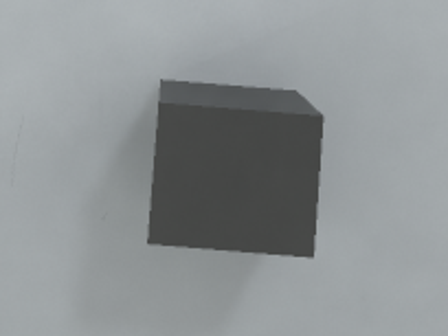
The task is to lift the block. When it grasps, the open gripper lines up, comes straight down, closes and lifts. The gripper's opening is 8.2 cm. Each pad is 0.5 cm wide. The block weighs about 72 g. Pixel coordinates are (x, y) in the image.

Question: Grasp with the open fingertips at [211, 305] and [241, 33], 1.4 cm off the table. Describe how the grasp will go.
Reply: It's held firmly, and lifts cleanly.
